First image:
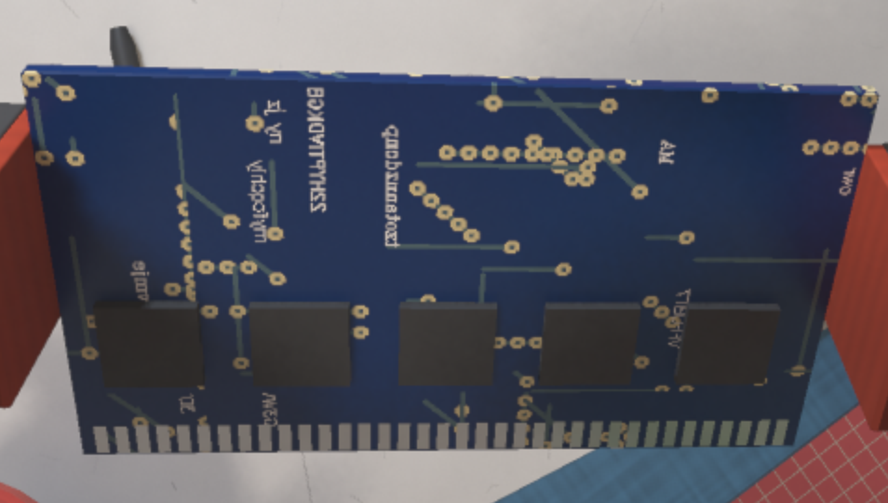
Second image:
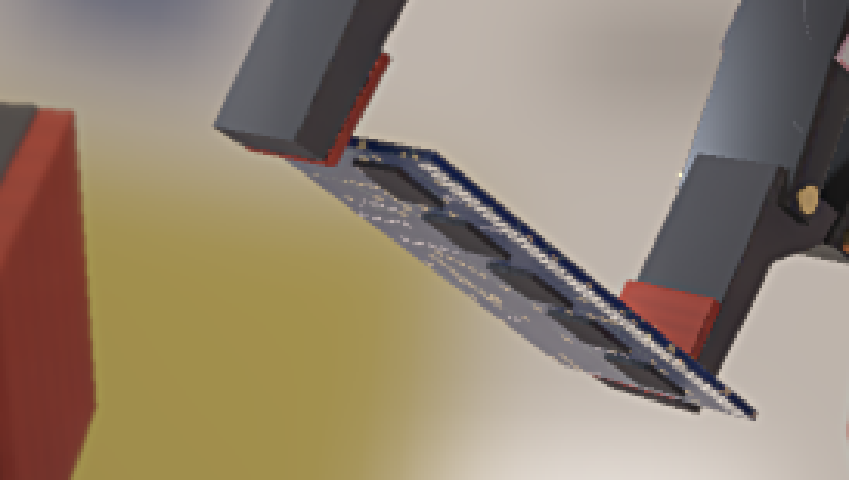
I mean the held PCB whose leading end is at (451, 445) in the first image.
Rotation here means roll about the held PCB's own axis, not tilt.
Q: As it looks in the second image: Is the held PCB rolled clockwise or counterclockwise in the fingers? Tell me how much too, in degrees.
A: clockwise, 2.7°

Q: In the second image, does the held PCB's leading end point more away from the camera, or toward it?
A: toward

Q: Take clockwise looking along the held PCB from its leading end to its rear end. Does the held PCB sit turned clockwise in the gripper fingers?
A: yes

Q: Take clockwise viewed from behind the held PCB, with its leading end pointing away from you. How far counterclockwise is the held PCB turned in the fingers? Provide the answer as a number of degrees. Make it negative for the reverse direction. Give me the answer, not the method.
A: 2.7

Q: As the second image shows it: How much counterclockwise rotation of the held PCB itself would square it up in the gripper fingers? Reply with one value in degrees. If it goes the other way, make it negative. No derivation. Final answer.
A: 2.7
